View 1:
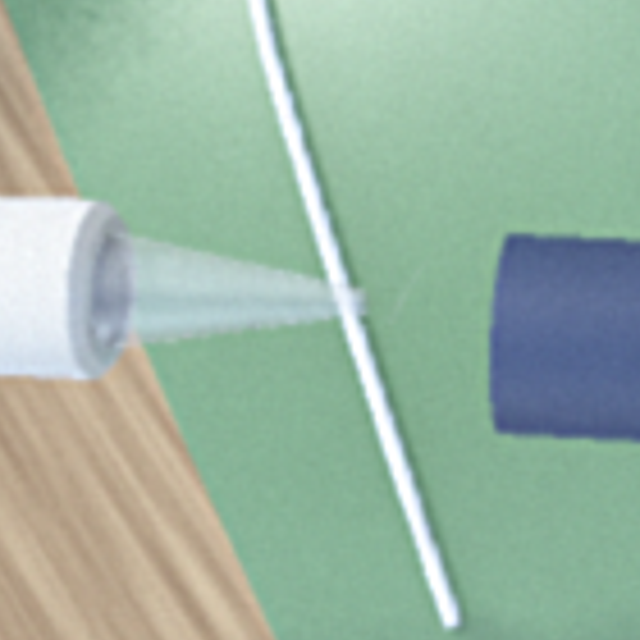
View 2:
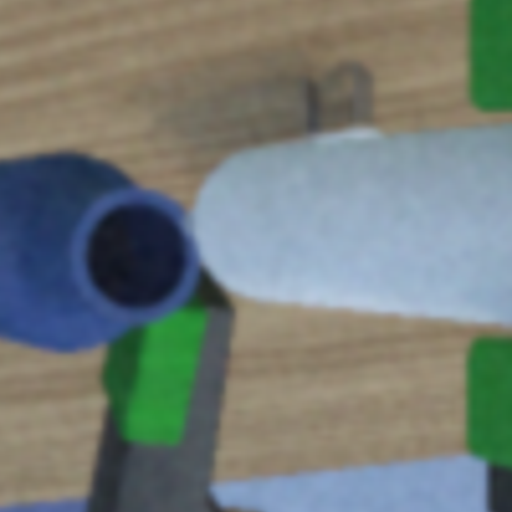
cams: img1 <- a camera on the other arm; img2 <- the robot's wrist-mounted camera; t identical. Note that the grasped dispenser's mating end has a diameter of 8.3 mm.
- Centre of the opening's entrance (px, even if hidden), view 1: (504, 333)
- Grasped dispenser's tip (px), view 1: (366, 302)
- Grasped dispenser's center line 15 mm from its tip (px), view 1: (163, 292)
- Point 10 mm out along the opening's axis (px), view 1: (359, 326)
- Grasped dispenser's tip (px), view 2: (190, 223)
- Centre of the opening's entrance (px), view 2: (136, 256)
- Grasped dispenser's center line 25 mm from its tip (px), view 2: (287, 223)
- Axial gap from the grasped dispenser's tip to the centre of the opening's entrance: 10 mm
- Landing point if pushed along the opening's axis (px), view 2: (157, 223)
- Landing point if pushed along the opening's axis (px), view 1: (513, 309)

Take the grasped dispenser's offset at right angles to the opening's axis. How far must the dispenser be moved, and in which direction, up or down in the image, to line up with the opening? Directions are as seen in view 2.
3 mm down

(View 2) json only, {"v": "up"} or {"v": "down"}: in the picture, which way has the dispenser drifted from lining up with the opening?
{"v": "up"}

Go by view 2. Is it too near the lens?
No

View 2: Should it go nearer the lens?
Yes

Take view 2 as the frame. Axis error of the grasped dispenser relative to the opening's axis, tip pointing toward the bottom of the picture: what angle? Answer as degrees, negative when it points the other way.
0
